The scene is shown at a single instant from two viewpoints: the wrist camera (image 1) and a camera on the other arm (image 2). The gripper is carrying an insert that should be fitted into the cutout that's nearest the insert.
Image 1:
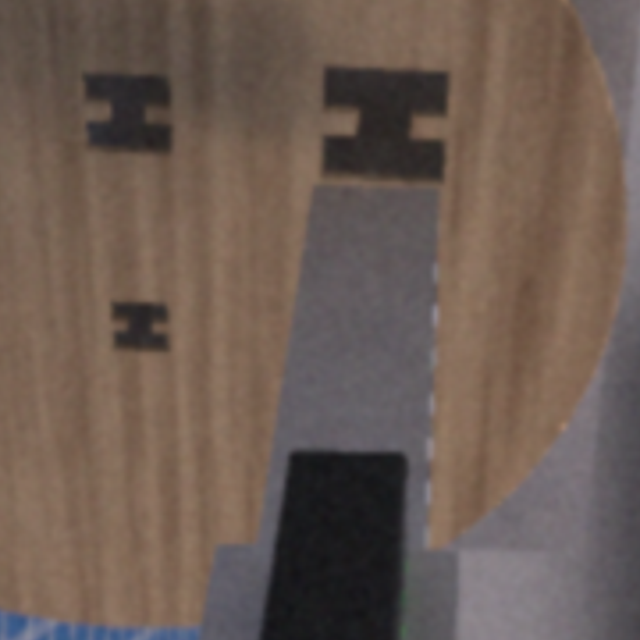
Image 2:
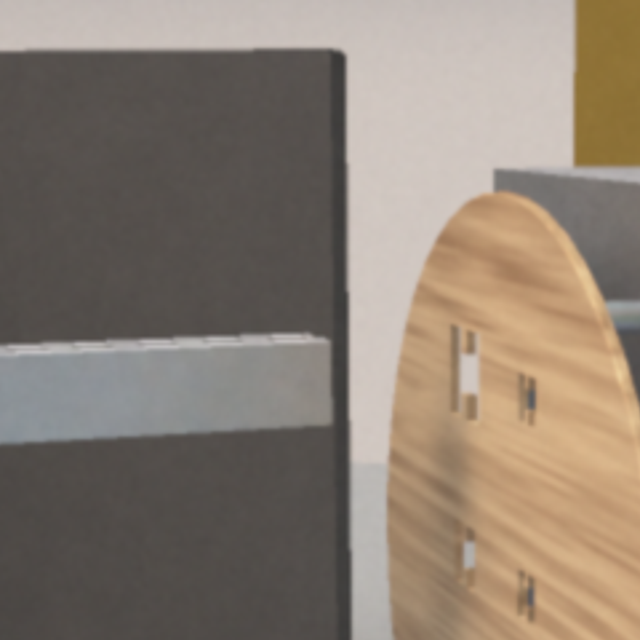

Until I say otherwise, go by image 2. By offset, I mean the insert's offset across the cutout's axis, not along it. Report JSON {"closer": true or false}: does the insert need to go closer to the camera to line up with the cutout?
{"closer": false}

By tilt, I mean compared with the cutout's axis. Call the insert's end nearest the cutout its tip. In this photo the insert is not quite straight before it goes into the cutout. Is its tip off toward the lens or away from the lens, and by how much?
Away from the lens, 2°
